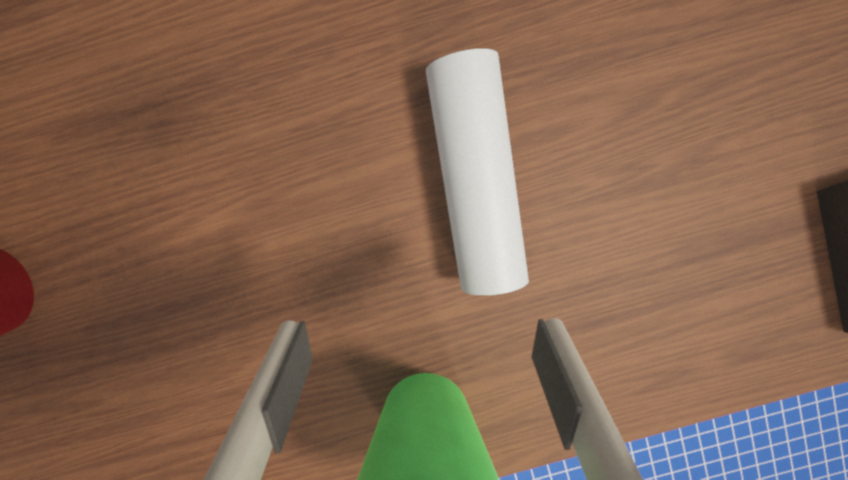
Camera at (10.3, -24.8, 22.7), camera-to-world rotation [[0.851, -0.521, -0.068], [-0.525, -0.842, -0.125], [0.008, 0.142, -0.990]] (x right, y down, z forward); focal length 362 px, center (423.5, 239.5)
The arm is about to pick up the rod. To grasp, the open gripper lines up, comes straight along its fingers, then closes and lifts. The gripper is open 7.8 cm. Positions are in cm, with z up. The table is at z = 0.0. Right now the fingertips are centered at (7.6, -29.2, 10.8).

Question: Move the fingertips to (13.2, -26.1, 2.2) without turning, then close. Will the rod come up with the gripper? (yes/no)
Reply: yes

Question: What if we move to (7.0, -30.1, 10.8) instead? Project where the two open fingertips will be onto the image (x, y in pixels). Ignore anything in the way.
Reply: (306, 369) and (529, 367)

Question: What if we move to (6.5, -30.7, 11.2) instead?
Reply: (301, 396) and (530, 393)

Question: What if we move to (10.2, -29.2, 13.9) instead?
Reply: (354, 341) and (660, 338)

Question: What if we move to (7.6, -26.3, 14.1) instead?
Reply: (198, 300) and (518, 297)

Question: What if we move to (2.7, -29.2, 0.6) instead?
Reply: (293, 312) and (416, 311)

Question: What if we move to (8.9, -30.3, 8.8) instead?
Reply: (363, 326) and (558, 324)

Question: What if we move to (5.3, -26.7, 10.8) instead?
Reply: (209, 316) and (437, 314)

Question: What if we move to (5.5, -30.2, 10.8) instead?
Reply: (273, 392) and (494, 390)
